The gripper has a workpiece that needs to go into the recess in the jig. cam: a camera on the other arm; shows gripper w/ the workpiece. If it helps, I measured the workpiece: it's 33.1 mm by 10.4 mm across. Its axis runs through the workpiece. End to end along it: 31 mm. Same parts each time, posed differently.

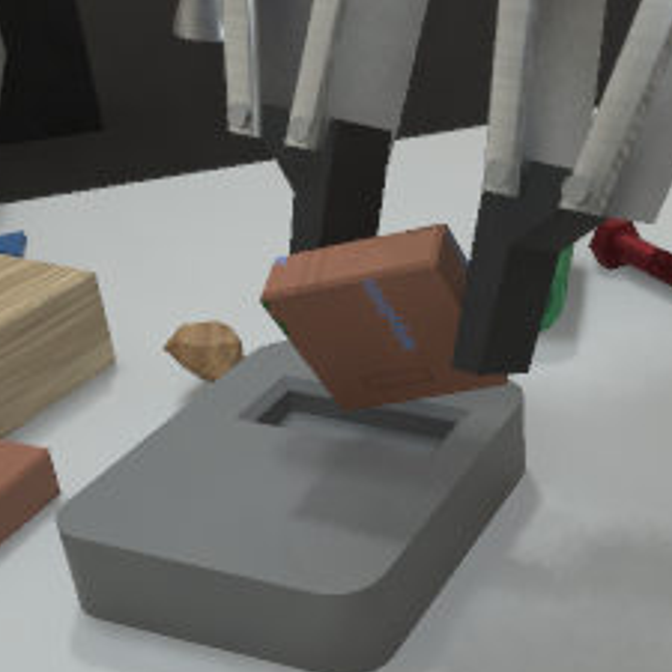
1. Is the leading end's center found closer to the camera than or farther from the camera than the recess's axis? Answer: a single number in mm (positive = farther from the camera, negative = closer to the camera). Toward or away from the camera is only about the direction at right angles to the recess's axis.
-6.6

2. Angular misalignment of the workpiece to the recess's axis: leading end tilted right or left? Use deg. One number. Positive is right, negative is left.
23

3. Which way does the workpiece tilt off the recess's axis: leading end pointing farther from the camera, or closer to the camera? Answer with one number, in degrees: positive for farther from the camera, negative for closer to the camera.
13

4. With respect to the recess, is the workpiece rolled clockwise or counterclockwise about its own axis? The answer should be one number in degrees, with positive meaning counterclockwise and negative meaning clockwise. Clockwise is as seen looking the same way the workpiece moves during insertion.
10

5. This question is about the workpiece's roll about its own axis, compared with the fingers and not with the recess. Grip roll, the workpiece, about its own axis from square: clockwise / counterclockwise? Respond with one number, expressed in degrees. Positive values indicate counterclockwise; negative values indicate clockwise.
25

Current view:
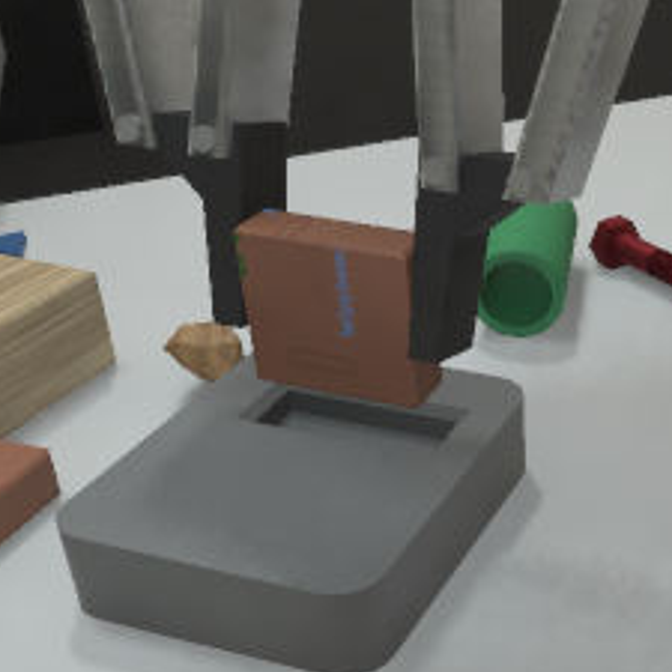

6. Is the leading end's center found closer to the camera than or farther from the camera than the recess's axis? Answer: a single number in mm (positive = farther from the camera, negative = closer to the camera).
0.0

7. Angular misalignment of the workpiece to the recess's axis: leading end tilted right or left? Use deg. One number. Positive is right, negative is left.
0

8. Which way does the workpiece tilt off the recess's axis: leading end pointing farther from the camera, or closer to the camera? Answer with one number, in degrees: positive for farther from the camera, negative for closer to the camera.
0

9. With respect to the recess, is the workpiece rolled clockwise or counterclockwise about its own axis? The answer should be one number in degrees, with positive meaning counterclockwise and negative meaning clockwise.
0

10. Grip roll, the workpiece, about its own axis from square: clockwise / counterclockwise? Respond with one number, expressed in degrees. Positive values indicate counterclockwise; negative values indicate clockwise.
0
